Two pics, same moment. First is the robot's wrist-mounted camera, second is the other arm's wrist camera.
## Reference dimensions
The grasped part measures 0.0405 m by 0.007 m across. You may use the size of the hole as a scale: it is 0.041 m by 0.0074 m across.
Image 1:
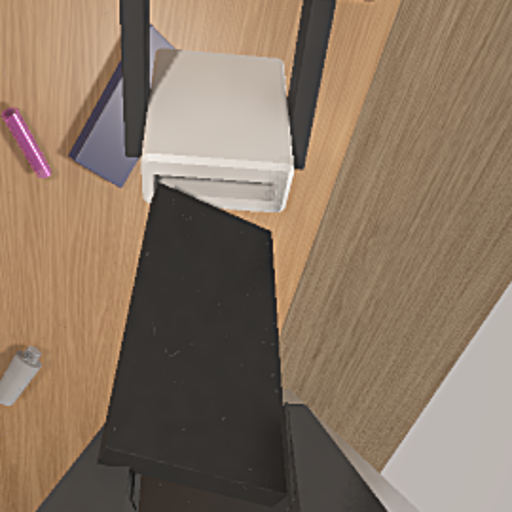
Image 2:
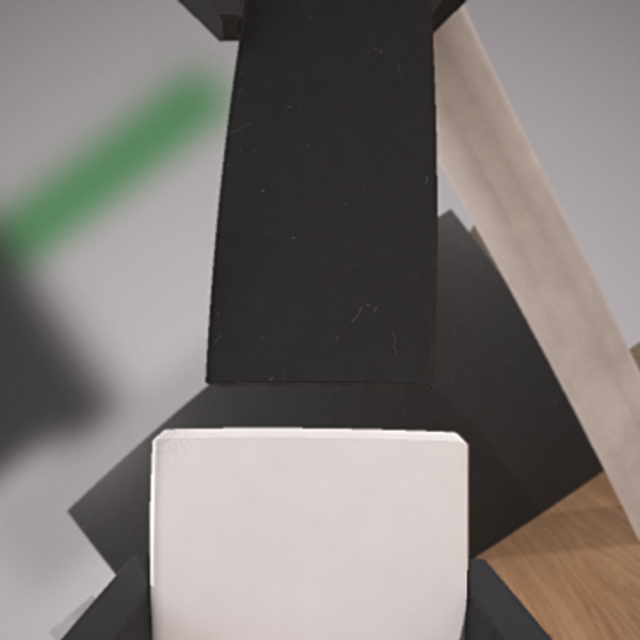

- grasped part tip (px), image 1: (212, 215)
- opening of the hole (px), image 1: (214, 188)
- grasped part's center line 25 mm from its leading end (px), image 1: (209, 263)
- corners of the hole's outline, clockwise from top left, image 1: (152, 174), (277, 183), (273, 201), (152, 192)
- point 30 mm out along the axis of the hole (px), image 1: (212, 255)
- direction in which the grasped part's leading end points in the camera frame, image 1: [0.03, -0.77, 0.64]
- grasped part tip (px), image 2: (315, 384)
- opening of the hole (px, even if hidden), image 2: (314, 438)
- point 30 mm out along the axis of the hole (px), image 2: (316, 277)
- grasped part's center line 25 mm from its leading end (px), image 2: (321, 250)
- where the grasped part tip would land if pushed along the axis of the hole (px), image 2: (314, 441)
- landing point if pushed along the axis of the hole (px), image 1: (213, 194)

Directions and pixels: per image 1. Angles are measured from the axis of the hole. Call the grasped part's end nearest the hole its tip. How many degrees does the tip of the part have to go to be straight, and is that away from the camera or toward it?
10°, toward the camera

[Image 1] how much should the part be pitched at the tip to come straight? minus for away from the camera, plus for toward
+10°

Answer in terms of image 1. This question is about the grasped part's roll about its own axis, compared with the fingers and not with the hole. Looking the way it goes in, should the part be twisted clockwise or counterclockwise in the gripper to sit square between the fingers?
It should be twisted counterclockwise in the gripper.

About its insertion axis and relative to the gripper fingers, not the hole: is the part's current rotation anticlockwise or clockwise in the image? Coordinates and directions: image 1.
clockwise

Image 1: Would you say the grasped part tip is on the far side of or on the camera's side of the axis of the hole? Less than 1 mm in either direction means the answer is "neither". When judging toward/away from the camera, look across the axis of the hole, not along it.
far side

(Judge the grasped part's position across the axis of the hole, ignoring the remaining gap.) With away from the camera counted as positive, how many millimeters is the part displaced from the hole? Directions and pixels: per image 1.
2.5 mm

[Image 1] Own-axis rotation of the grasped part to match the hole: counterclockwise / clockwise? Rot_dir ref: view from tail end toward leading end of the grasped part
counterclockwise
